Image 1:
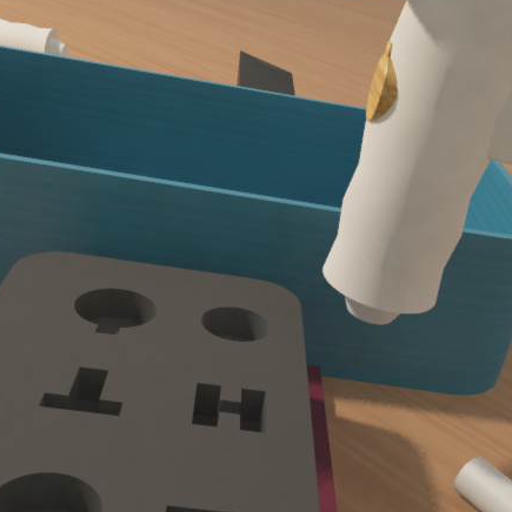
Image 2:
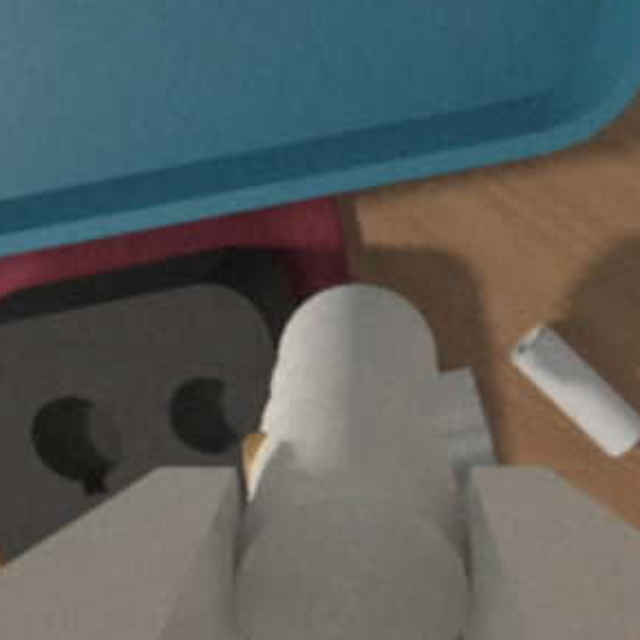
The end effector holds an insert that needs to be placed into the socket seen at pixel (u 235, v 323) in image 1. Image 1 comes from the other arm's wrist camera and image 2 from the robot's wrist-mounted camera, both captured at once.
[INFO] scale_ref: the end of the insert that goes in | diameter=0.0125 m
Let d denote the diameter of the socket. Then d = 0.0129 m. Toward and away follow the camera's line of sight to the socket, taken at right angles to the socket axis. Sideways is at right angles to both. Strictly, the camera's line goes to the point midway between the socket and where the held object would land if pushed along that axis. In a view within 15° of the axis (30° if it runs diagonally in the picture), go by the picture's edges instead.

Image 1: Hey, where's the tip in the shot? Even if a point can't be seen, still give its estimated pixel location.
(369, 312)

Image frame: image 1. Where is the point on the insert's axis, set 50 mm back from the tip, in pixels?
(457, 51)

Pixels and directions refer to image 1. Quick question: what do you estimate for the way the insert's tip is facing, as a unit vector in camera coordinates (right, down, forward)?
[-0.23, 0.84, 0.49]

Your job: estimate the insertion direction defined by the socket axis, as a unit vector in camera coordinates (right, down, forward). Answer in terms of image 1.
[-0.17, 0.86, 0.49]

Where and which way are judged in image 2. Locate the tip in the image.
(358, 348)

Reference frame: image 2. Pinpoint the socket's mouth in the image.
(208, 416)

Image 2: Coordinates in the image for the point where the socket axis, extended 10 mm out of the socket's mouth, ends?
(195, 441)

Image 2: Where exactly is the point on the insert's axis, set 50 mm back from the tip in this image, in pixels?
(354, 498)

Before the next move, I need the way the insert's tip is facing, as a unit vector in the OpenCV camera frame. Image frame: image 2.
[-0.01, -0.48, 0.88]

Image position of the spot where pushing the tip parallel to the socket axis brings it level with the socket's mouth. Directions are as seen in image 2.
(359, 343)

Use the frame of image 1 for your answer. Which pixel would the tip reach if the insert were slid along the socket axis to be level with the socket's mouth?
(366, 323)

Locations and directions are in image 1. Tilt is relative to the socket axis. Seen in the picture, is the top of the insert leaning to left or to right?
right

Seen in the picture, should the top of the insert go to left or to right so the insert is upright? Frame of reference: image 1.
left

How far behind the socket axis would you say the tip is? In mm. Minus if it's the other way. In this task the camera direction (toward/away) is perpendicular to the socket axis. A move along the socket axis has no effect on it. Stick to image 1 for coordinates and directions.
11

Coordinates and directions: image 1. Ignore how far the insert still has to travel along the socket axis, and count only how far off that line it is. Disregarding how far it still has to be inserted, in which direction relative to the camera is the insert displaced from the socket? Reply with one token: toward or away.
away

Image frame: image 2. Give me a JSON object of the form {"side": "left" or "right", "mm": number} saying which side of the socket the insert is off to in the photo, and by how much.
{"side": "right", "mm": 17}
